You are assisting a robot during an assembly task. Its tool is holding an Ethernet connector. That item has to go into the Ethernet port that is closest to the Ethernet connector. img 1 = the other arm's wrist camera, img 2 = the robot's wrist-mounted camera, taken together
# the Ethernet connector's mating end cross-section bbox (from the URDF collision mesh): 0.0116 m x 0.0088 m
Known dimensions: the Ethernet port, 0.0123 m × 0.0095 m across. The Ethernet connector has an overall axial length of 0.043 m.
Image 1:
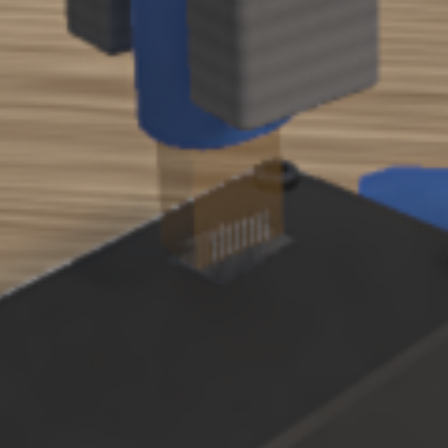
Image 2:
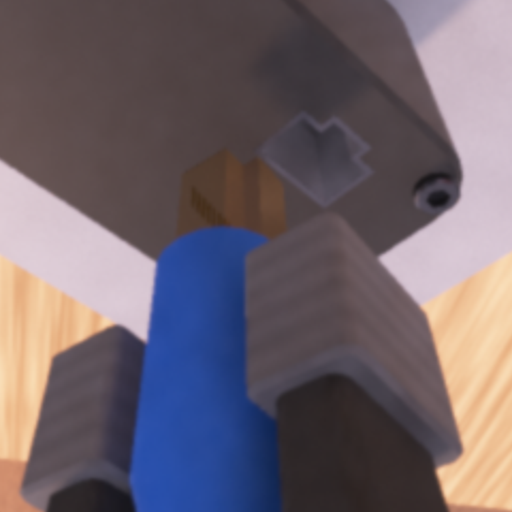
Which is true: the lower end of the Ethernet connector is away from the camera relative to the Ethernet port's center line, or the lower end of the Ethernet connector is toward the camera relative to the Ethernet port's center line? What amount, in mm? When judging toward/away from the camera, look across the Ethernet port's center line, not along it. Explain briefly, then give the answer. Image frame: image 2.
Image 2: tip at (233, 190), Ethernet port at (314, 161)
Image 1: tip at (222, 241), Ethernet port at (236, 249)
Let g be the gap along the axis, d the offset away from image 2's camera, and s the offset to the right in image 2
s ≈ -10.3 mm
In image 2 it looks 2.1 mm out along the axis: 0.62 g + 0.78 d + 0.07 s = 2.1
In image 1 it looks 1.0 mm out along the axis: 0.86 g + 0.03 d + 0.5 s = 1.0
Solving: g = 7.2 mm, d = -2.1 mm
Answer: Toward, 2.1 mm
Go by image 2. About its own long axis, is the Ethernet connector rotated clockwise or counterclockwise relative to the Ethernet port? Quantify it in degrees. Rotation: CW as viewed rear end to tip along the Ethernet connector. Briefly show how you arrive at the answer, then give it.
Across its tip, its midline runs from (204, 206) to (263, 173)
Matched to the Ethernet port, that would run from (208, 209) to (259, 169)
So it's rolled about 9° clockwise
Answer: Clockwise, 9 degrees
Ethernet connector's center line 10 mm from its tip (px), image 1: (219, 159)
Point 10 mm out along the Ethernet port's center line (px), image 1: (233, 173)
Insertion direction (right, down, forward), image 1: [0.01, 0.94, 0.35]
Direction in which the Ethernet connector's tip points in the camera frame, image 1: [0.01, 0.94, 0.35]
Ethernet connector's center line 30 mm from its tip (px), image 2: (233, 409)
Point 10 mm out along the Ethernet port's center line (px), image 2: (321, 212)
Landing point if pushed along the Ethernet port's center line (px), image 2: (233, 154)
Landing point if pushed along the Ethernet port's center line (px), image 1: (225, 297)
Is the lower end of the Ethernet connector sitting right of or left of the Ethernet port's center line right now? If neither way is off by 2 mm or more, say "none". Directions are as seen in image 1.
none
